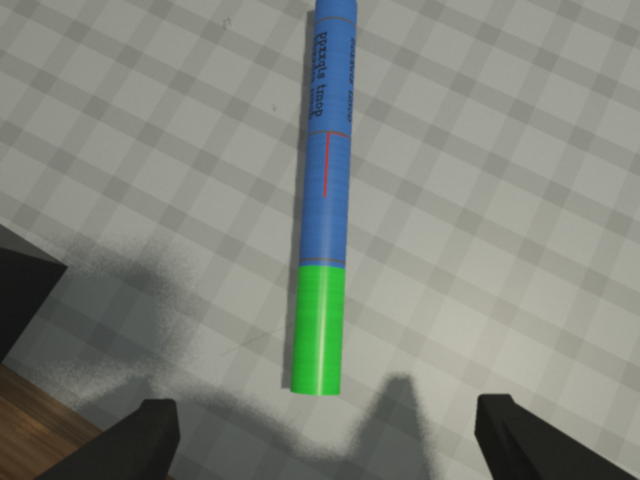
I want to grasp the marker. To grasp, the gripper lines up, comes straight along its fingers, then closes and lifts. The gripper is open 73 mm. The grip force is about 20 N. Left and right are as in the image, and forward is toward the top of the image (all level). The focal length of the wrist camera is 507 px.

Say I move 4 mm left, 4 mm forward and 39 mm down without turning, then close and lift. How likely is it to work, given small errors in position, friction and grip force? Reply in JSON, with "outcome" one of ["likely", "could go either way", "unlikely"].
{"outcome": "likely"}

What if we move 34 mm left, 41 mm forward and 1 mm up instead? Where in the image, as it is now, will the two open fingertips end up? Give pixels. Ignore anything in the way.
(56, 254) and (335, 249)

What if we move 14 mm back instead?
(175, 478) and (478, 474)
